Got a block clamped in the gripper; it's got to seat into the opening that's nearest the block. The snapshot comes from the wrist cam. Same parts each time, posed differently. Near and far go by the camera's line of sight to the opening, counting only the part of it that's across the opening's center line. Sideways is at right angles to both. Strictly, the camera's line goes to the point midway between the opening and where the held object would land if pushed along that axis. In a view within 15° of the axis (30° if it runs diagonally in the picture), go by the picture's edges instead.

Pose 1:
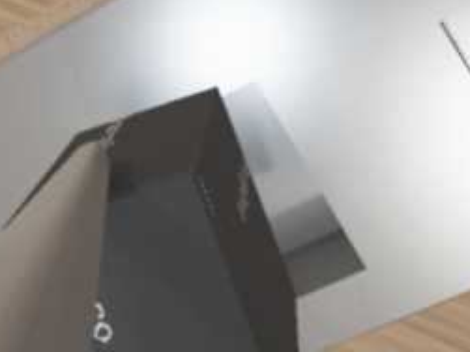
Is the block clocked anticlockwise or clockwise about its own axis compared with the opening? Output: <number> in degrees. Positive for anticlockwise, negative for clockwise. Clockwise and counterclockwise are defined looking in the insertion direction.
-10
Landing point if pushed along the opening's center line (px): [195, 188]

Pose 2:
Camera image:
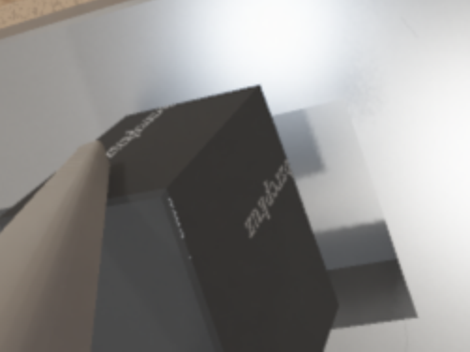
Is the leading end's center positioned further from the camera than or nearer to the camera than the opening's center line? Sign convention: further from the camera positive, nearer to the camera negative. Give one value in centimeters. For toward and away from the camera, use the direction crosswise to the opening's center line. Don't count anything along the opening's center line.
-0.01
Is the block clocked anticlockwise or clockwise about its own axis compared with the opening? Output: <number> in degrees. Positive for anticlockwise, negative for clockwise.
1
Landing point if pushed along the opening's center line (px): [234, 192]

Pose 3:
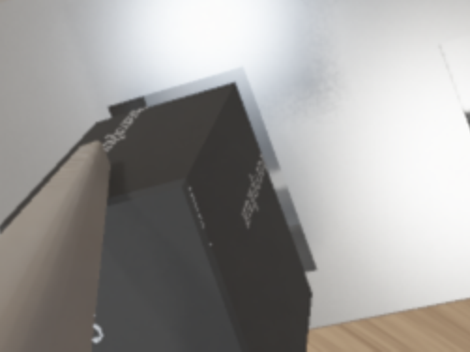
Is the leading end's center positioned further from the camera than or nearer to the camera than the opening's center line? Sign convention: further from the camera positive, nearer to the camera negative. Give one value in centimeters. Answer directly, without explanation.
0.00
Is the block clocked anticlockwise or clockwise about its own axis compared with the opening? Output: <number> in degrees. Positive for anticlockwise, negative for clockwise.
0
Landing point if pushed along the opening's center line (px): [209, 186]

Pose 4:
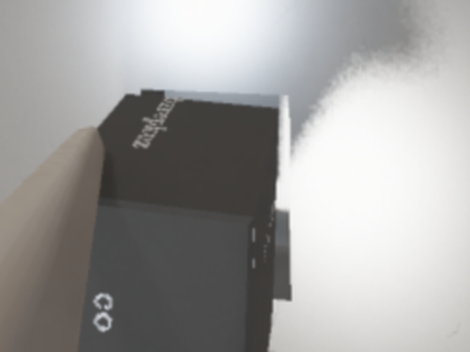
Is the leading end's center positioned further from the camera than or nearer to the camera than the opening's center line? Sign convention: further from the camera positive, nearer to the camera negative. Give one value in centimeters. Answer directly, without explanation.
-0.14
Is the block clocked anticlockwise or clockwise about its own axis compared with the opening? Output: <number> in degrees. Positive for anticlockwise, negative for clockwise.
-3
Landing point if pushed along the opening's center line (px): [207, 183]
